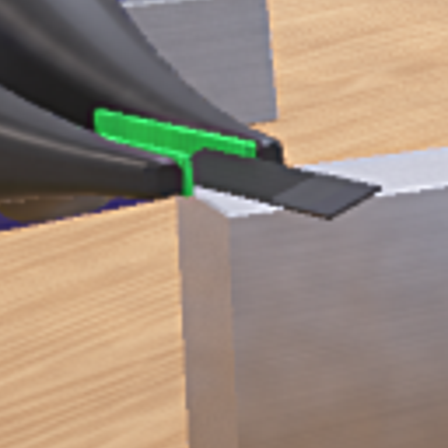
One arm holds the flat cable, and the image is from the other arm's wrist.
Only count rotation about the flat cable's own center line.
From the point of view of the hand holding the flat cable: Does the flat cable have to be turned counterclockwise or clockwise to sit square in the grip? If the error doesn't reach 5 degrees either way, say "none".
counterclockwise
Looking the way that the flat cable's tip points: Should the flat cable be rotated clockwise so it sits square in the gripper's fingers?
no
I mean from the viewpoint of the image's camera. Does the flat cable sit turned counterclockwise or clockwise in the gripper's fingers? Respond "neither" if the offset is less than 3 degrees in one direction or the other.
counterclockwise
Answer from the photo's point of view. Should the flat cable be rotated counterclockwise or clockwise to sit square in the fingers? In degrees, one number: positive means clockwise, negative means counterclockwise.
15
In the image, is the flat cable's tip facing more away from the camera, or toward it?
toward
